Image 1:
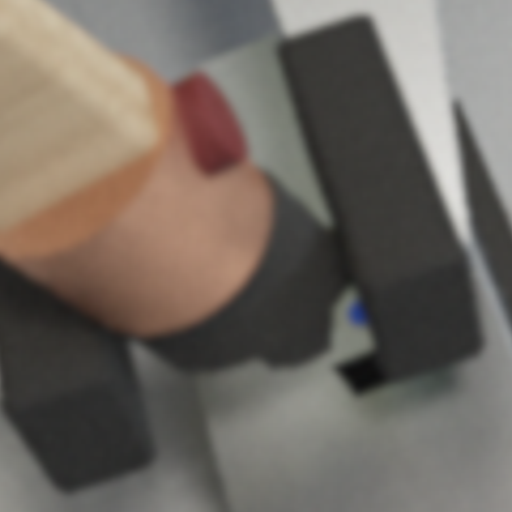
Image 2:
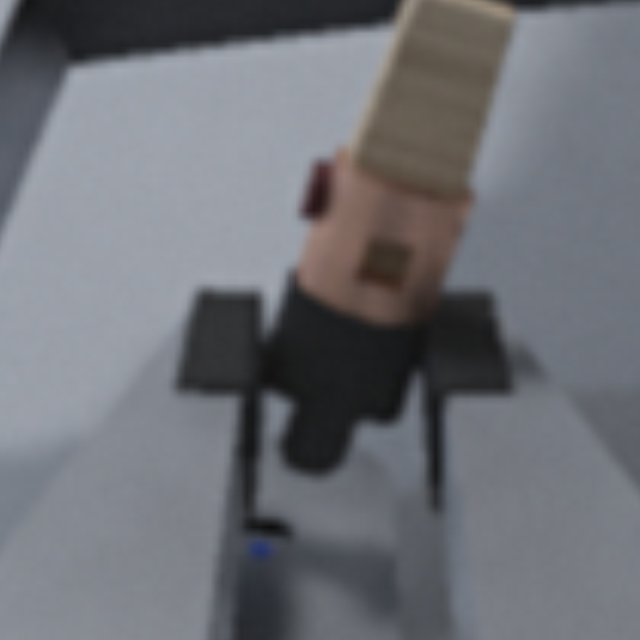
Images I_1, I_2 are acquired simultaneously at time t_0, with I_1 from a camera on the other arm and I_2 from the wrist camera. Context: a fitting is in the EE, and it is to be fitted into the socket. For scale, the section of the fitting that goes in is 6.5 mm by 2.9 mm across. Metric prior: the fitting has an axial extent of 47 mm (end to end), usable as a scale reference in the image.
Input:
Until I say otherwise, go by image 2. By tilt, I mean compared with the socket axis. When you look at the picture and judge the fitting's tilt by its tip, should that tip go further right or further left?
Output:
The tip should go further right.

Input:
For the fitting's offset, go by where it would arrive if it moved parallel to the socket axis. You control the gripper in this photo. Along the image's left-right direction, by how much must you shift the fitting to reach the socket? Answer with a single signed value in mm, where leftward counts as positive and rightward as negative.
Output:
+3 mm

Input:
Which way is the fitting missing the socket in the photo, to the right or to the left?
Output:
It's missing it to the right.
